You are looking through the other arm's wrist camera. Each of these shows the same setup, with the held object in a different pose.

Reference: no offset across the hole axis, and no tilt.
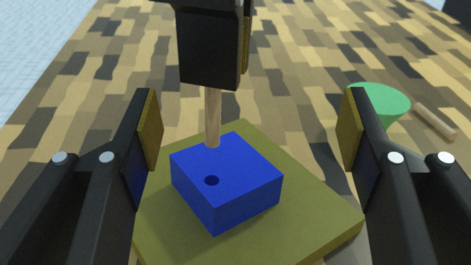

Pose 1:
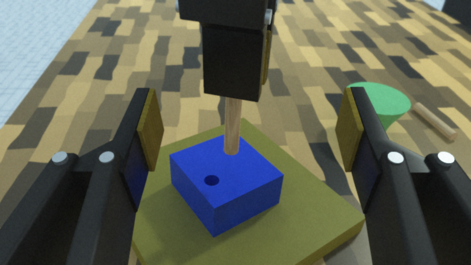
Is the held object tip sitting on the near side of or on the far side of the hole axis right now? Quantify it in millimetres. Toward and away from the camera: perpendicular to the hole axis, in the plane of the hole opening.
2.5 mm to the far side

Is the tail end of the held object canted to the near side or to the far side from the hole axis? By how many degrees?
0°

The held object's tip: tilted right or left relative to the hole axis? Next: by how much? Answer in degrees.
0°
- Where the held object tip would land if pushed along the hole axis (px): (229, 177)
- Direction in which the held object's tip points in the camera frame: [-0.05, 0.81, 0.59]

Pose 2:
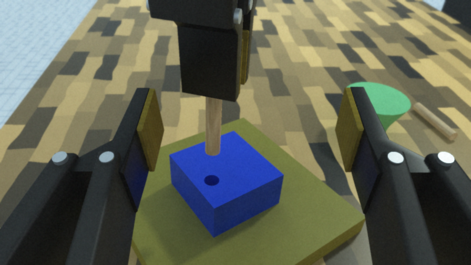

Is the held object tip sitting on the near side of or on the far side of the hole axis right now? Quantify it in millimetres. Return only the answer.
1.6 mm to the far side

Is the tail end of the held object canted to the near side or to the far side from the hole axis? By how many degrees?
1° to the far side

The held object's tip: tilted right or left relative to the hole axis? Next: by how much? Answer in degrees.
0°
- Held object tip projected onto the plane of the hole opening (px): (212, 178)
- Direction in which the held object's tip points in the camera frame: [-0.06, 0.82, 0.57]

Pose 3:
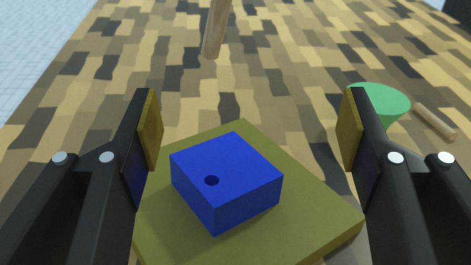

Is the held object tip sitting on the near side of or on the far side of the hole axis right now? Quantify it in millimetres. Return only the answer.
0.6 mm to the far side

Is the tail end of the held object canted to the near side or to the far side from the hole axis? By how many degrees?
12° to the near side

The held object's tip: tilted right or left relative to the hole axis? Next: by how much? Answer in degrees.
10° left
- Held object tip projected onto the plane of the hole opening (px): (208, 179)
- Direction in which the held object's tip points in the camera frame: [-0.23, 0.65, 0.72]

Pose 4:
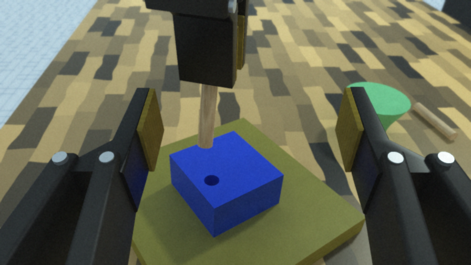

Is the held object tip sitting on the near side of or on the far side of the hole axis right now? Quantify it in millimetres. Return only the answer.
1.1 mm to the far side

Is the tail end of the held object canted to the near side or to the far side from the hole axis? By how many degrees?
10° to the far side

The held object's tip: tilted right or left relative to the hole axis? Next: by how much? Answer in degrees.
4° left
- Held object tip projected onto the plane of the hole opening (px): (205, 178)
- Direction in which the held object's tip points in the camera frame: [-0.11, 0.89, 0.44]

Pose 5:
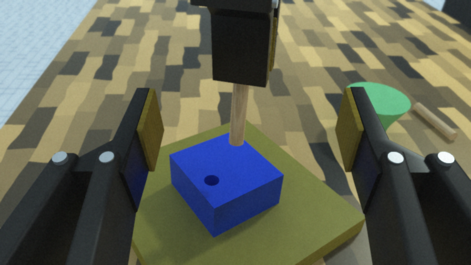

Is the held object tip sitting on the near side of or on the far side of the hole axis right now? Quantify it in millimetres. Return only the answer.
5.9 mm to the far side

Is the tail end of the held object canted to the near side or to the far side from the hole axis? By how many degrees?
6° to the far side

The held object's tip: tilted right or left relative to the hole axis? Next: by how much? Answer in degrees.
1° left
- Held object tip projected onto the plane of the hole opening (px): (234, 173)
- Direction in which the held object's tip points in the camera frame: [-0.07, 0.87, 0.50]

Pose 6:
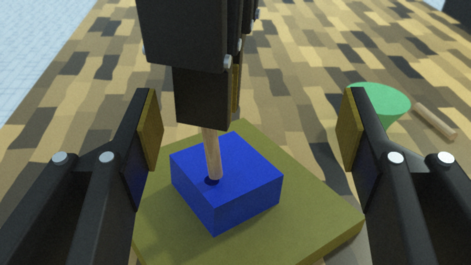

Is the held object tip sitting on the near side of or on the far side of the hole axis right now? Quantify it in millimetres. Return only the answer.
0.4 mm to the far side

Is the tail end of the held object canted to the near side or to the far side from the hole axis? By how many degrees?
3° to the far side

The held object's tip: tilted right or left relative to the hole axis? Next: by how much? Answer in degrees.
8° right
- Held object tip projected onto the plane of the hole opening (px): (215, 179)
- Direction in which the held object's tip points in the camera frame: [0.08, 0.84, 0.54]

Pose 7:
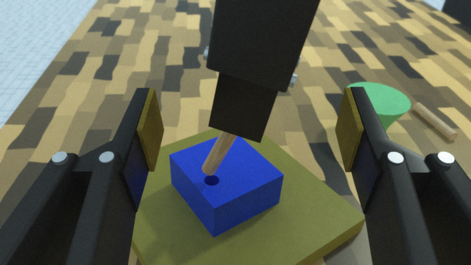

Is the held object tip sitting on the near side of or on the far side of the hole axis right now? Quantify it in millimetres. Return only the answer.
0.3 mm to the far side

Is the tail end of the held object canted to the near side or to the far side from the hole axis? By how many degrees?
7° to the near side

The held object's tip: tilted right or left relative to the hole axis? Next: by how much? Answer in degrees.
21° left
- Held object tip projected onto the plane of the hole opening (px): (208, 179)
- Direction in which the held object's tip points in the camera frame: [-0.40, 0.67, 0.62]
